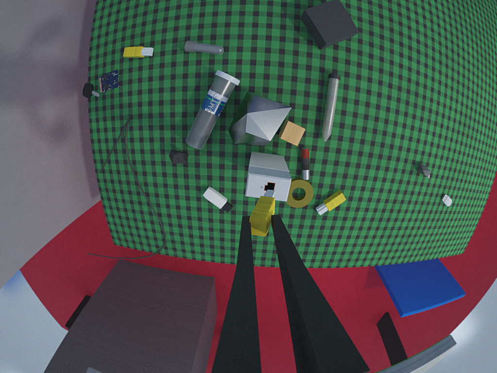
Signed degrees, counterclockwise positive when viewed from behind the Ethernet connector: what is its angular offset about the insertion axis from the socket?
+8
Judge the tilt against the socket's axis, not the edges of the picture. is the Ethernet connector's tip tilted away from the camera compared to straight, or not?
no
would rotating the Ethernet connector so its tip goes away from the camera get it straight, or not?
yes
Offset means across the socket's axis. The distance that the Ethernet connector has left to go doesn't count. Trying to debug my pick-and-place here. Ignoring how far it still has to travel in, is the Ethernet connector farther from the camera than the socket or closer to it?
Closer
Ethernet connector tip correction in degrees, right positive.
-14
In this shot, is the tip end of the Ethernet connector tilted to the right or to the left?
It's tilted to the right.
